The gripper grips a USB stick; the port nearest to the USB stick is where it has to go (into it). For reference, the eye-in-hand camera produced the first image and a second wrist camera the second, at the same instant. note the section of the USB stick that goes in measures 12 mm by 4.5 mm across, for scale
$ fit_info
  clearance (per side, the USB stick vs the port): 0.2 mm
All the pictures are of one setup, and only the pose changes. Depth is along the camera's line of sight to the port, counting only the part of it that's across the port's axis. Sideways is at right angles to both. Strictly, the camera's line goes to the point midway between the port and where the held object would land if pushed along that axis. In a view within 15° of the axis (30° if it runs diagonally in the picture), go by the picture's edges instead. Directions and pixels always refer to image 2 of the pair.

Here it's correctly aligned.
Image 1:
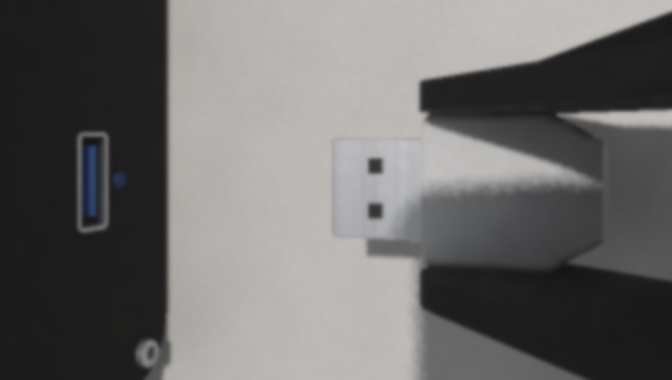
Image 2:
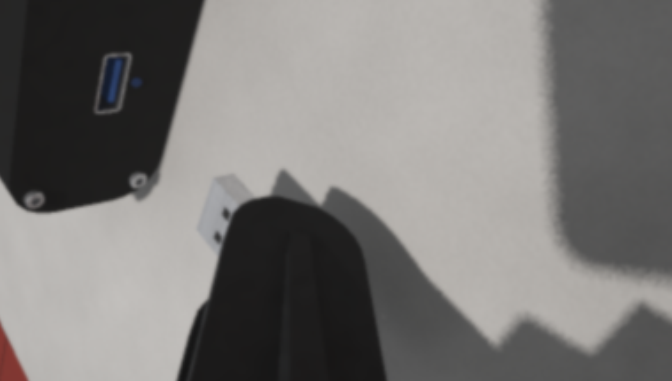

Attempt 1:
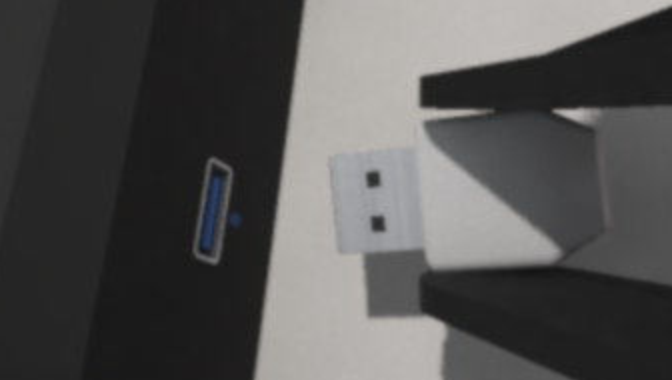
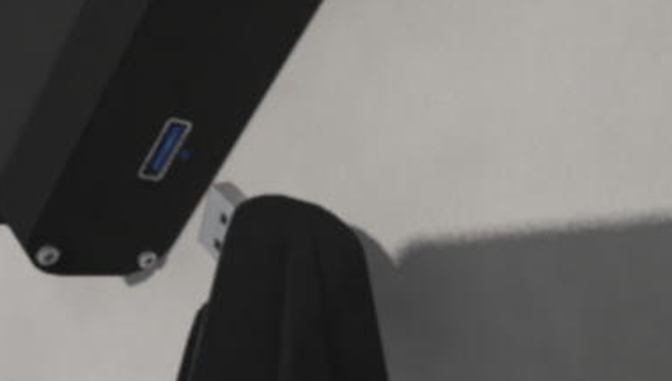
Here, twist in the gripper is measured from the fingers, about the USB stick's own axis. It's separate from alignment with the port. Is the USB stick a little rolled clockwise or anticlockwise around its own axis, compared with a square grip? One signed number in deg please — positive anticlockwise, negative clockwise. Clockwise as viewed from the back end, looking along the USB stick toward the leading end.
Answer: 0.1

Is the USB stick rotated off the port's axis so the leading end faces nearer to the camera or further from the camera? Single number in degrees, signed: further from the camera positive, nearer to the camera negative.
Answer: 3.7

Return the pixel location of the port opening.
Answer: (164,150)

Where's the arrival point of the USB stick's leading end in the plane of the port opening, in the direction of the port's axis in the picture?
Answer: (156,148)

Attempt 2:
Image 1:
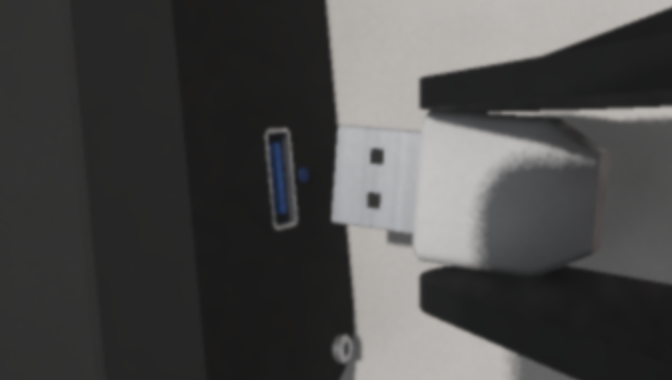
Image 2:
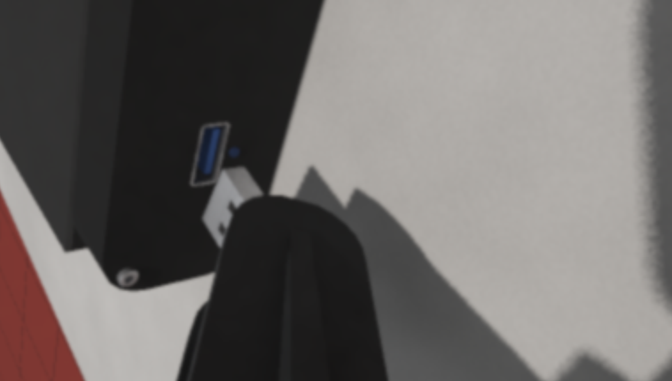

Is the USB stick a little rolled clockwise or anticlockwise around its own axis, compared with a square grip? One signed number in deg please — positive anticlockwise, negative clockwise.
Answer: 0.2

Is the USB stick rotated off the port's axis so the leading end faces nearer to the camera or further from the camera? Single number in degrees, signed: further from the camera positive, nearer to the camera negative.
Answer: -7.0

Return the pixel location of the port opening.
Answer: (209,154)

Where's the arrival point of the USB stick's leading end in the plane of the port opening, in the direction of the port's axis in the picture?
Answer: (191,156)

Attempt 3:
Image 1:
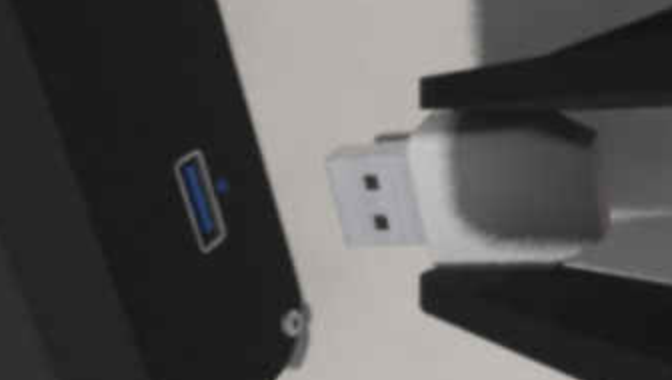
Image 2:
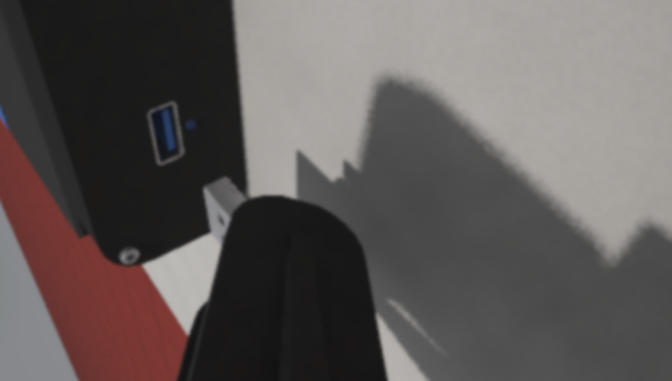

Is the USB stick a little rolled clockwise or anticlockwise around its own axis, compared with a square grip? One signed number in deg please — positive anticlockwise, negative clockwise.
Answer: 22.0

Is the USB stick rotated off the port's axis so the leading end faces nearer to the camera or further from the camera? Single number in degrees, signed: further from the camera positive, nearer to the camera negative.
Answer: -0.8

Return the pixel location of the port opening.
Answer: (166,134)

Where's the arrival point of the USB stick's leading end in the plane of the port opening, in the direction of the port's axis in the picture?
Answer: (159,137)
